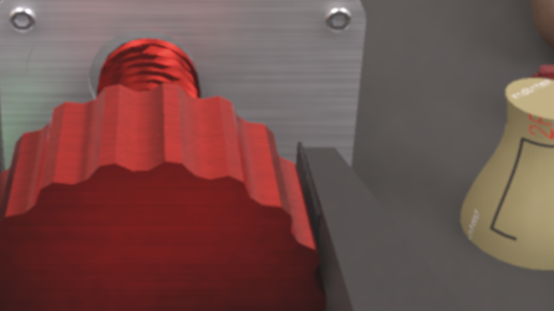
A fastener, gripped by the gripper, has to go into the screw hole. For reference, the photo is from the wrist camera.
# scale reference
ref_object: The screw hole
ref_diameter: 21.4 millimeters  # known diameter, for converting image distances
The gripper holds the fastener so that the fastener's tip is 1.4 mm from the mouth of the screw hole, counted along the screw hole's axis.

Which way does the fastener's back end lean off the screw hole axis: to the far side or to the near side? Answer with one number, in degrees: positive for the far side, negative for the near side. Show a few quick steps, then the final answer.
If it were straight, the fastener would be seen about 29° from end-on
It's seen about 30° from end-on
Its back end leans 30 - 29 = 1° to the far side, so its tip points to the near side
Answer: 1
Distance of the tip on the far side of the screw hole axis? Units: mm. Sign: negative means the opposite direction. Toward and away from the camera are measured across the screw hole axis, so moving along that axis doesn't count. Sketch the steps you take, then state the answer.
Tip at [148, 80], screw hole at [143, 79]
Gap along the axis ≈ 1.4 mm
Pushed straight in, it lands at [148, 77]
Its miss has a component of 2.0 px to the near side
Scale that way ≈ 4.48 px/mm
Offset = 2.0 / 4.48 = 0.4 mm
Answer: -0.4
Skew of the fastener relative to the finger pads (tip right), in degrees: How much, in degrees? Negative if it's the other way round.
0
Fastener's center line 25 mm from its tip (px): [148, 154]
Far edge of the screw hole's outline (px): [143, 126]
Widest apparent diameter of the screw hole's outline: 109 px
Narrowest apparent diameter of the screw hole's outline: 95 px
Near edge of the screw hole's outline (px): [143, 30]
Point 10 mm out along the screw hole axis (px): [143, 105]
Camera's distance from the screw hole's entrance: 18.8 cm
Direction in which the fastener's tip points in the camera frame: [0.00, -0.41, 0.91]
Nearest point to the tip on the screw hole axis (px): [143, 82]
